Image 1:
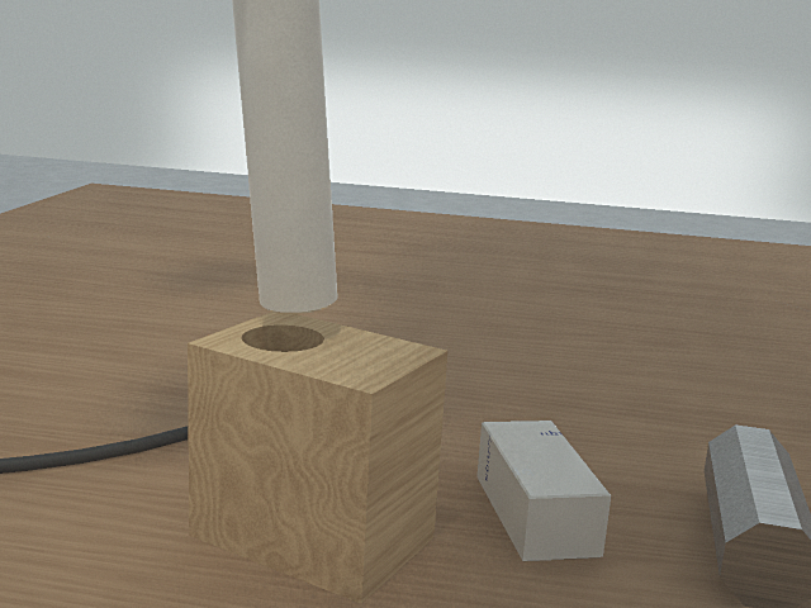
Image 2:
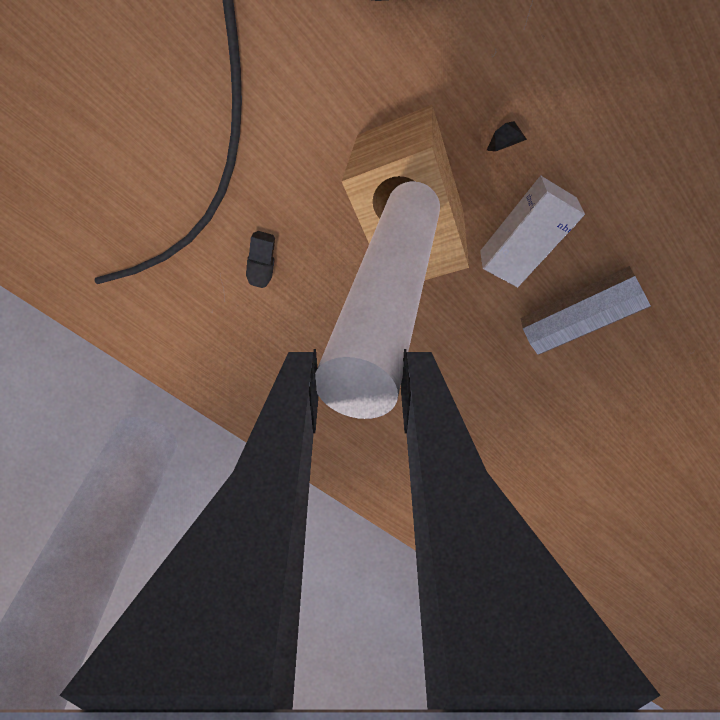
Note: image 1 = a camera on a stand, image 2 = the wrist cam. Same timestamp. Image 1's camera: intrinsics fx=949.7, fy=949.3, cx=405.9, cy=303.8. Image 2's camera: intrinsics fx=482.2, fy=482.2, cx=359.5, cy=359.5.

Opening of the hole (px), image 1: x=283, y=337
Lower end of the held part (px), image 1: x=298, y=301
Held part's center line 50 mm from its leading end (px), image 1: x=286, y=139
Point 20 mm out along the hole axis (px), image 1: x=284, y=274
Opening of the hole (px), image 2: x=398, y=202
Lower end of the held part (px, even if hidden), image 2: x=413, y=206
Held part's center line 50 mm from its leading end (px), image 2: x=395, y=263
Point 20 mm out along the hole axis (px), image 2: x=396, y=222
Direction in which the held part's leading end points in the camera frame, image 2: [0.22, -0.66, 0.72]
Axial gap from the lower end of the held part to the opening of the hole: 9.8 mm
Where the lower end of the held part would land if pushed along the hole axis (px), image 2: x=414, y=197
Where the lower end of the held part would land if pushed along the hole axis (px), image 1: x=298, y=331
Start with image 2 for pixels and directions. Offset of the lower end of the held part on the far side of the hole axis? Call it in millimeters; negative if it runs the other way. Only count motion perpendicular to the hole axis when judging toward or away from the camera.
-3.0
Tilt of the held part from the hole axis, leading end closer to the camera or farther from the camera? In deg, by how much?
0 degrees
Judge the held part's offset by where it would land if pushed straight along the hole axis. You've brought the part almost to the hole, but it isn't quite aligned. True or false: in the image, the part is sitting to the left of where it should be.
False
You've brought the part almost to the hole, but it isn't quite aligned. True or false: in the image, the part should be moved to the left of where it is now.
True
